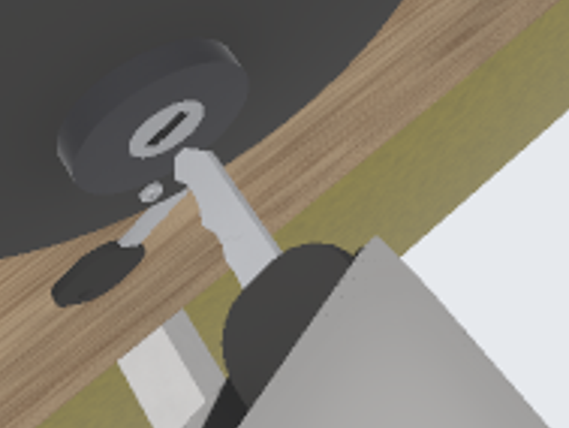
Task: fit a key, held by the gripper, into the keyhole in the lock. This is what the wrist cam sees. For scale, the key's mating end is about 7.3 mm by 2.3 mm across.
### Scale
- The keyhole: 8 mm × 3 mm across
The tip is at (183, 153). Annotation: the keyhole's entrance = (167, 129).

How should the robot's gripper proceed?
It's lined up and straight, so push it straight in.

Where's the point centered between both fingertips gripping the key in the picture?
(322, 339)

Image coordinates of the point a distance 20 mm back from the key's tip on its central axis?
(249, 251)

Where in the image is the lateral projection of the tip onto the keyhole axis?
(183, 152)

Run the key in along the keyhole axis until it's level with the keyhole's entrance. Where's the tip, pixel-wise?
(167, 129)

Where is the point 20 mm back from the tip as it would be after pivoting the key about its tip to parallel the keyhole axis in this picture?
(249, 251)

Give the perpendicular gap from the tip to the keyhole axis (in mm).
0.1
